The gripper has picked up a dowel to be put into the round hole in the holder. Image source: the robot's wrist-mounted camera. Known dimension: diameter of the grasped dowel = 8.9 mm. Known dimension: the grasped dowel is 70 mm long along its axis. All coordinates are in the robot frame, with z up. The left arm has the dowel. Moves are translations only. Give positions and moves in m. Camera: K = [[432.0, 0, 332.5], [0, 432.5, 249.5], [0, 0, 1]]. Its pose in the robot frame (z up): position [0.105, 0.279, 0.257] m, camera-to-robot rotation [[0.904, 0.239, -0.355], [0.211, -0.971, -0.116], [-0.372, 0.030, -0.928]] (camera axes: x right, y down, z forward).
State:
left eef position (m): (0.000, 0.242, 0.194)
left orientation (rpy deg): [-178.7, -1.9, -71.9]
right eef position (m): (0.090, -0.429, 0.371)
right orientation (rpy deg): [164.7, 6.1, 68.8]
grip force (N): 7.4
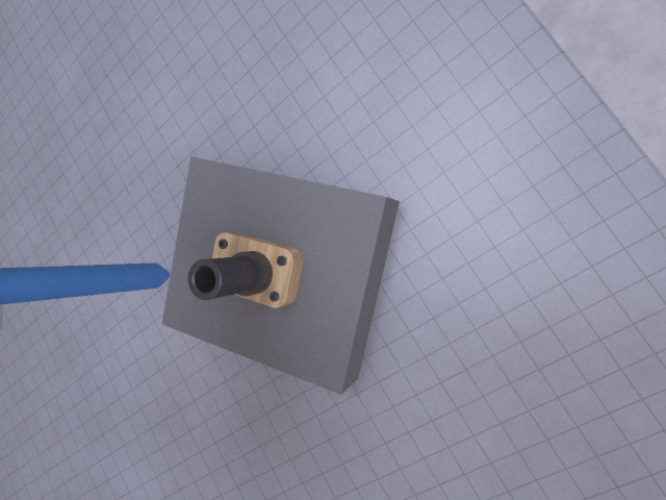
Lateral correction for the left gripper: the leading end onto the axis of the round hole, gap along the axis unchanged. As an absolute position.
(0.004, 0.240, 0.194)
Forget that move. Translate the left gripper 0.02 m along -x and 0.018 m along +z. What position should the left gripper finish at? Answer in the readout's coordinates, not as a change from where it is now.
(-0.020, 0.242, 0.212)
